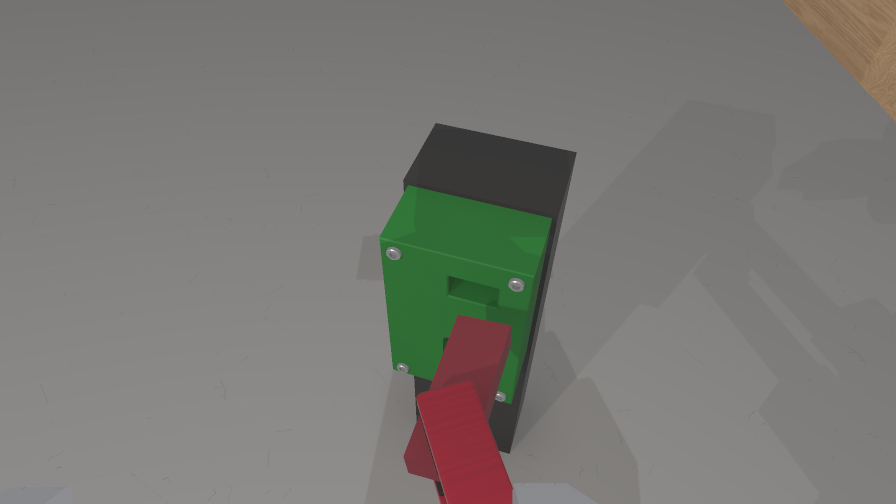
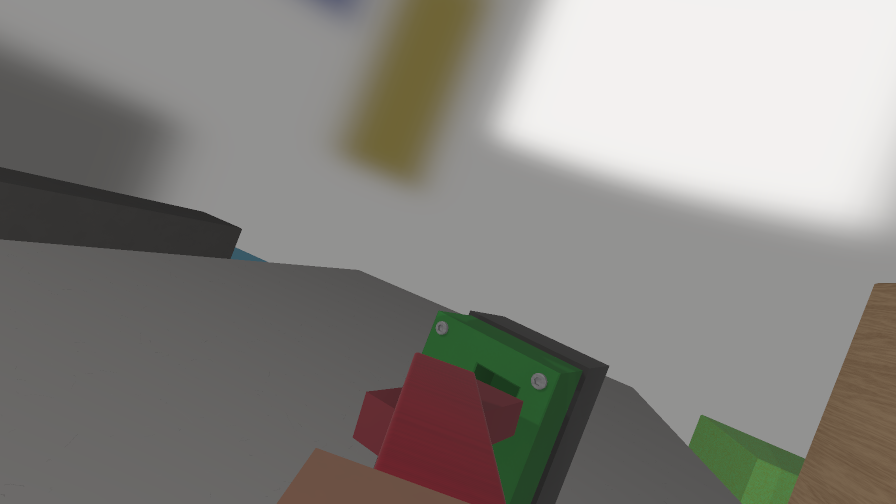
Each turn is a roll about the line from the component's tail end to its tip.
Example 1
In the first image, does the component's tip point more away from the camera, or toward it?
away
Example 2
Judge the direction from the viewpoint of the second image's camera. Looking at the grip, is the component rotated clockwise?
no
